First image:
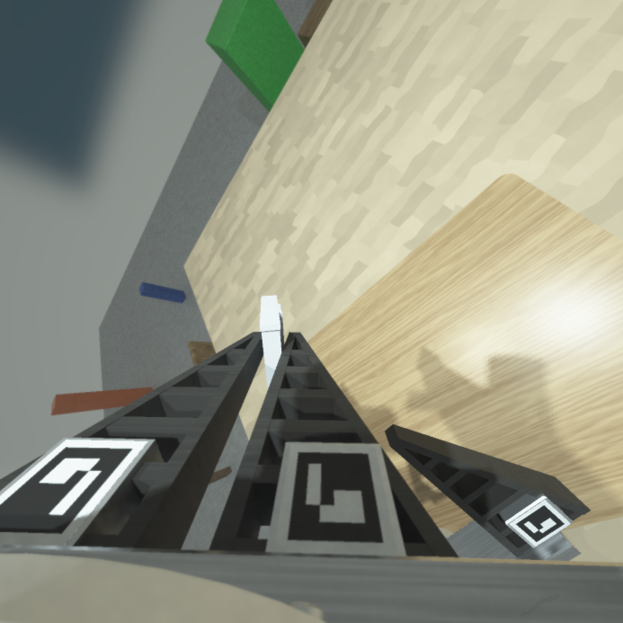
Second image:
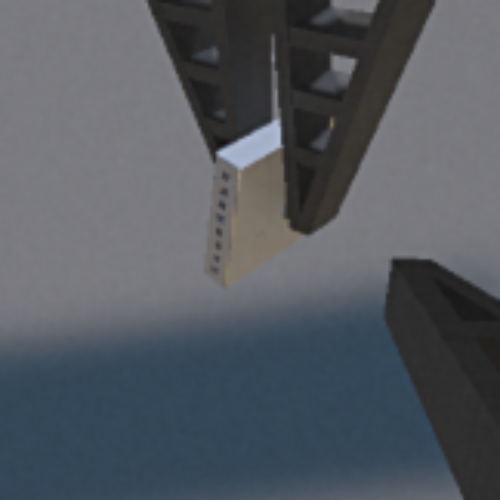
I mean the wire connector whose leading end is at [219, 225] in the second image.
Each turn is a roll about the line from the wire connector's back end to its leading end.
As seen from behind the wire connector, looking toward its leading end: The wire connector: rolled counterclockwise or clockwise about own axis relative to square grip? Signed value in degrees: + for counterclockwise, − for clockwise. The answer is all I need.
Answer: 13
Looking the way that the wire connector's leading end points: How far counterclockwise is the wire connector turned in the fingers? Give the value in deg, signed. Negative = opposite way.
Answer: 13
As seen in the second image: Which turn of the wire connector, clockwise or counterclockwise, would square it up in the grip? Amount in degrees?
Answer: 13 degrees counterclockwise
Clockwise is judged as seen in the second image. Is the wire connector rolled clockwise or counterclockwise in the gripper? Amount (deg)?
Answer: 13 degrees clockwise
